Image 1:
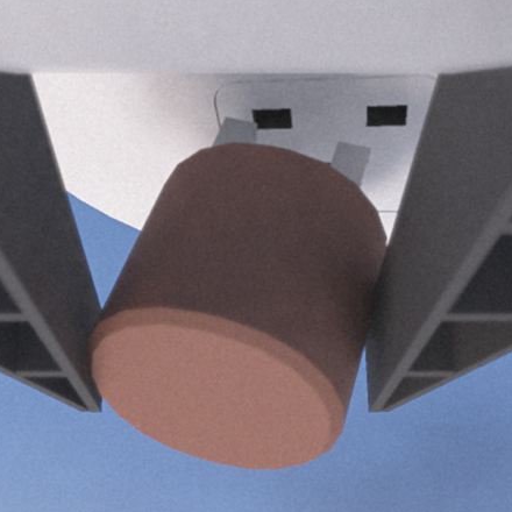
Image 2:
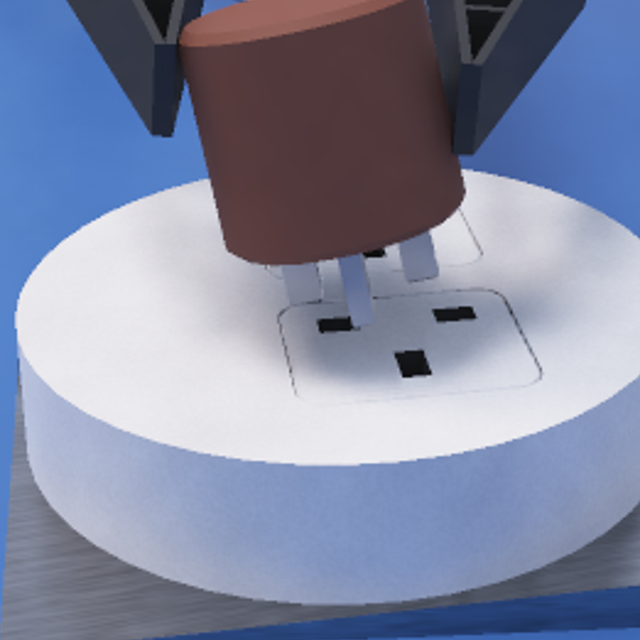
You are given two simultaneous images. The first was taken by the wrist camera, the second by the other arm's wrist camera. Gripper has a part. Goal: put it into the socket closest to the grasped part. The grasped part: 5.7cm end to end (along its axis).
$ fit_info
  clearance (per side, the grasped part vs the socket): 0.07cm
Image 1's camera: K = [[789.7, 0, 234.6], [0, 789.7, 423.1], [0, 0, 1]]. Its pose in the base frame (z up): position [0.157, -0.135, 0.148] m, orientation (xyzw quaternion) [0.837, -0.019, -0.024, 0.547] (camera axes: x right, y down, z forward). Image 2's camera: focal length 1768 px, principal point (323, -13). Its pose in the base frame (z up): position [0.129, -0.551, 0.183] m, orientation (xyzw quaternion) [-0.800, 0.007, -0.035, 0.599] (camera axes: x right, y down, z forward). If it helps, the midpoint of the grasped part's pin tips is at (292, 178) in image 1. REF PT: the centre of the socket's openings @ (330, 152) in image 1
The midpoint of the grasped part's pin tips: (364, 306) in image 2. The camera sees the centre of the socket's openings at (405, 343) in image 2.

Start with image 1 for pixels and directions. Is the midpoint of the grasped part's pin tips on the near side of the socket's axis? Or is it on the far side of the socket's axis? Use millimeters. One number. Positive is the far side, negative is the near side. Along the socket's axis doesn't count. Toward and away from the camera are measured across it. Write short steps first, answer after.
Image 1: tip at (292, 178), socket at (330, 152)
Image 2: tip at (364, 306), socket at (405, 343)
Let g be the gap along the axis, d the offset away from image 1's camera, and s the offset to the right in image 1
s ≈ -7.2 mm
In image 1 it looks 5.1 mm out along the axis: 0.74 g + 0.67 d + 0.02 s = 5.1
In image 2 it looks 6.7 mm out along the axis: 0.88 g - 0.47 d + 0.03 s = 6.7
Solving: g = 7.6 mm, d = -0.5 mm
=> -0.5
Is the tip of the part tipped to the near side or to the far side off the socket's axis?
far side
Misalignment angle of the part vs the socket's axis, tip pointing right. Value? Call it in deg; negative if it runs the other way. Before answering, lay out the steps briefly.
Tip at (292, 178)
50 mm back along its center line: (220, 373)
If it were straight, that would be at (273, 404)
The difference has a component of 52.5 px left
At about 5.79 px/mm, that's 52.5 / 5.79 = 9.1 mm
Its tail end leans asin(9.1 / 50) = 10° that way, so its tip points right
=> 10
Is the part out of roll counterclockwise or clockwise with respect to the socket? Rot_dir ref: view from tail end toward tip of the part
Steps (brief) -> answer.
Across its tip, its midline runs from (225, 163) to (361, 194)
Matched to the socket, that would run from (225, 171) to (362, 186)
So it's rolled about 8° clockwise
=> clockwise
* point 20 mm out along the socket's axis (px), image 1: (325, 232)
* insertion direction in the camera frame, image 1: [0.10, -0.92, 0.39]
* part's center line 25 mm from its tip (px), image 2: (335, 174)
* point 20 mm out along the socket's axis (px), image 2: (403, 242)
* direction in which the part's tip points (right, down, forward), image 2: [0.22, 0.97, 0.14]
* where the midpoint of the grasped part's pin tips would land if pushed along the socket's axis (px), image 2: (365, 343)
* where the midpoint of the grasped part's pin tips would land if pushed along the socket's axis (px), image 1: (295, 148)
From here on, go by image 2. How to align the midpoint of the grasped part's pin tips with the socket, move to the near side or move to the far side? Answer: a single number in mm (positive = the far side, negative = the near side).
-0.1
